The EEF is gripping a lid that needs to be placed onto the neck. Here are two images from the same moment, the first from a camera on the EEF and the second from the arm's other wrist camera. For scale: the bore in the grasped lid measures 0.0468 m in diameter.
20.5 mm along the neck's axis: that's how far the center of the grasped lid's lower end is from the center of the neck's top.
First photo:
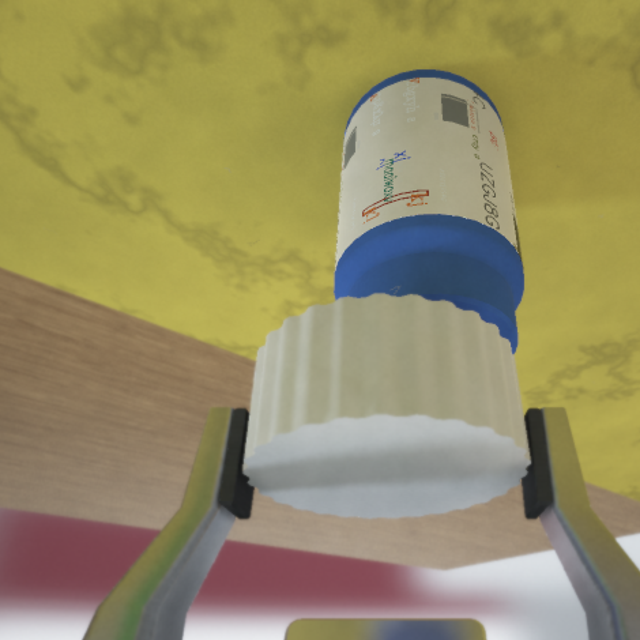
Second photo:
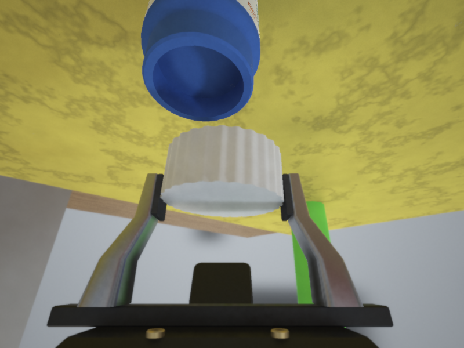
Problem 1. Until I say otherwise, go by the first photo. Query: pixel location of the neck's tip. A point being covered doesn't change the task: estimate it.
x=430, y=352
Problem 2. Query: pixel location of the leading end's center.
x=386, y=377
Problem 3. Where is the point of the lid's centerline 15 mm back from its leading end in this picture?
x=388, y=444
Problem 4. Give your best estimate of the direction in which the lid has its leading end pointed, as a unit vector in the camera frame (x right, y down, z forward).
[-0.03, -0.88, 0.47]
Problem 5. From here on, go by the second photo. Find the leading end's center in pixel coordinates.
x=224, y=158
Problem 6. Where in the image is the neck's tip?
x=199, y=87
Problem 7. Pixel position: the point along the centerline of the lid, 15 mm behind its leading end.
x=223, y=188
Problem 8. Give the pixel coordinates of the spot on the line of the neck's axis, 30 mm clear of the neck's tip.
x=193, y=149
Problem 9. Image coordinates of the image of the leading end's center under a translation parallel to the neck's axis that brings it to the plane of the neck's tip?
x=225, y=122
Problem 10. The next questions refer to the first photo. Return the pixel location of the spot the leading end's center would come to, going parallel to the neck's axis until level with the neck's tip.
x=387, y=296
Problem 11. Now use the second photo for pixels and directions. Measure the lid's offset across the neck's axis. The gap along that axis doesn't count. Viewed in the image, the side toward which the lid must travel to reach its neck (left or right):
Left
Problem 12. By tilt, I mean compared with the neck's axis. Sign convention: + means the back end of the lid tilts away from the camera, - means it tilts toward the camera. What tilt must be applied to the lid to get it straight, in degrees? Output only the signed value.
-1.6
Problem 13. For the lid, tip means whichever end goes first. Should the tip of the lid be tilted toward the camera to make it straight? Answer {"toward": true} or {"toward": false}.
{"toward": false}
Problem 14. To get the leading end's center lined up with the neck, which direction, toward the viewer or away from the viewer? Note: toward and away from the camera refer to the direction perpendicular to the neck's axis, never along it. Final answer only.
Toward
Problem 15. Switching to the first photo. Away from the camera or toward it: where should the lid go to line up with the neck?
Away from it
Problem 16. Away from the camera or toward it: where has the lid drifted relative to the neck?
Toward it
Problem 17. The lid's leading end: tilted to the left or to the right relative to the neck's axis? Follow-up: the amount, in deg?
1.4° left
